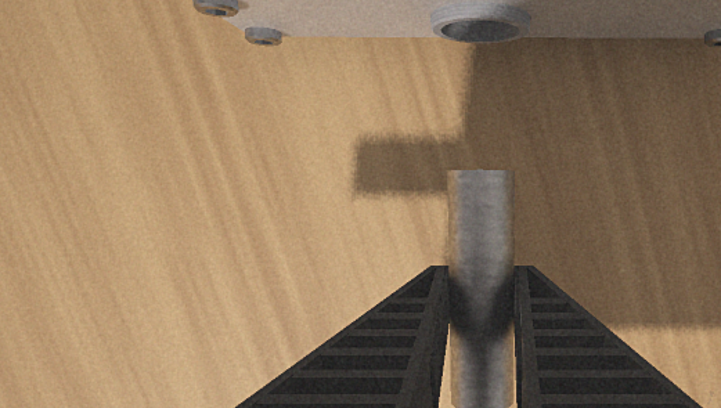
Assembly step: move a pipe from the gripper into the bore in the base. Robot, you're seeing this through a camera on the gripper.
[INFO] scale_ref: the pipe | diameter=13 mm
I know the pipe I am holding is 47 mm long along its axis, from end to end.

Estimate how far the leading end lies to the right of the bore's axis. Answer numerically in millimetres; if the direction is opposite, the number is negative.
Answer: 0.0
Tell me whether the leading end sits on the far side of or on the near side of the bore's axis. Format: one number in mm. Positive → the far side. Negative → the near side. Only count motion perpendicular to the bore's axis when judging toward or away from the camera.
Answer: -0.1
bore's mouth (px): (480, 31)
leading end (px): (481, 171)
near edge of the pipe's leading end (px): (481, 169)
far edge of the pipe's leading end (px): (481, 172)
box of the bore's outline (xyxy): [441, 20, 519, 41]
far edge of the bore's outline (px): (480, 41)
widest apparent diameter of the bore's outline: 79 px
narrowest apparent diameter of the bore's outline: 21 px
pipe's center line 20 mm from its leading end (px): (481, 273)
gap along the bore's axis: 25.5 mm
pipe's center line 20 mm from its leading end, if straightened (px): (481, 273)
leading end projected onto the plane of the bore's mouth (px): (480, 31)
